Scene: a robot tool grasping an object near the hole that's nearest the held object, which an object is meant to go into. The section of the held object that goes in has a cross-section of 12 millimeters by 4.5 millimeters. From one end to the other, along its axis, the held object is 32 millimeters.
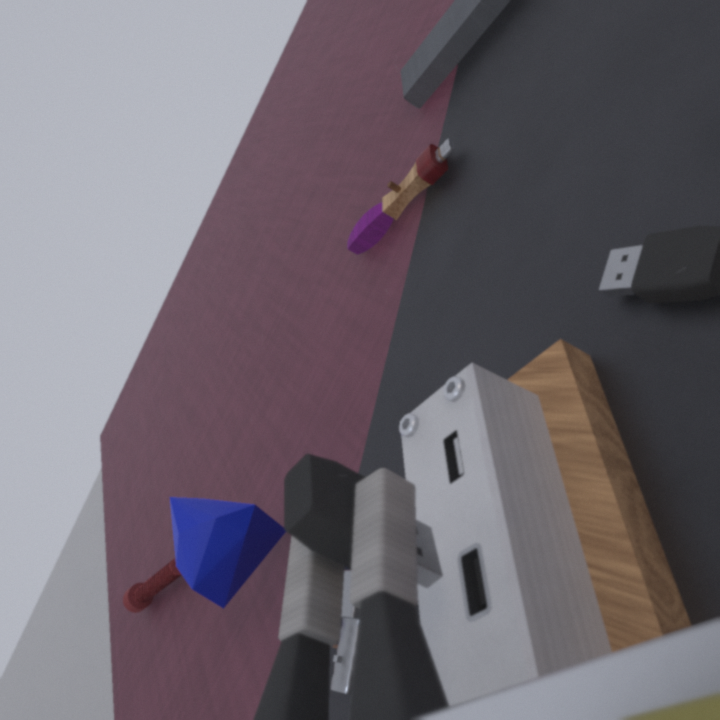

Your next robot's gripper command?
Tilt the object's back end 7° toward the bottom of the picture, pivoting on its tip. Twist it 12° clockwise, as seen from its back end. Move the object 2.0 mm toward the bottom of the picture and 1.4 mm toward the viewer. Then push it straight in.
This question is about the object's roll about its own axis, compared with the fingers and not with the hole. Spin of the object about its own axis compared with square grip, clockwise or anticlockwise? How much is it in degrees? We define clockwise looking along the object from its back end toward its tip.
12° anticlockwise
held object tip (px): [429, 557]
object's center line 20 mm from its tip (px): [351, 517]
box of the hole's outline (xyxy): [460, 546, 488, 617]
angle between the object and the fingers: 90°
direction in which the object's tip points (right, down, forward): [0.76, 0.49, 0.43]
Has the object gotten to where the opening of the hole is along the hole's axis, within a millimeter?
no
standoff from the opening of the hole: 11.1 mm
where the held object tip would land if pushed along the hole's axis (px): [471, 569]
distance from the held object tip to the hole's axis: 2.5 mm
